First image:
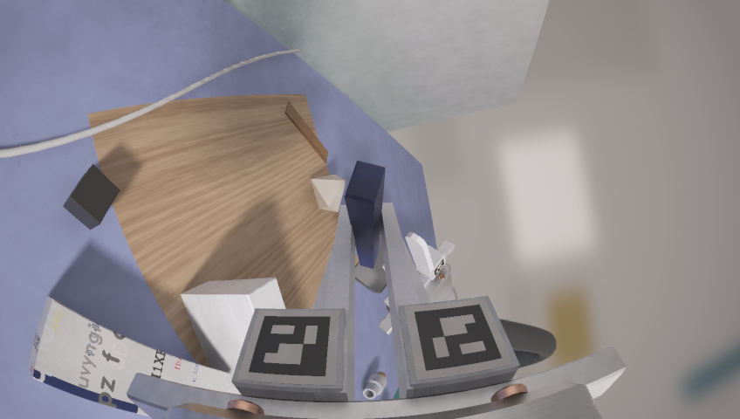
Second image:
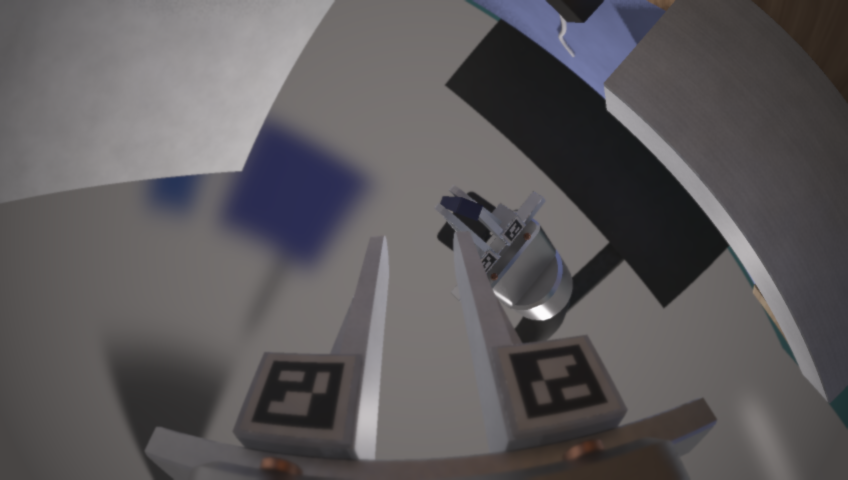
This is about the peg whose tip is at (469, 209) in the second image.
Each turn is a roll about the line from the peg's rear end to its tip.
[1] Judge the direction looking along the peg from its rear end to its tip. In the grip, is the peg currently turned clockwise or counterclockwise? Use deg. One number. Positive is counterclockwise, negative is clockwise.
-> -19
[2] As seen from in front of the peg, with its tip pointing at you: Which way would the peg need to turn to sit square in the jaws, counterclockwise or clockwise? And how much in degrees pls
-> 19 degrees clockwise
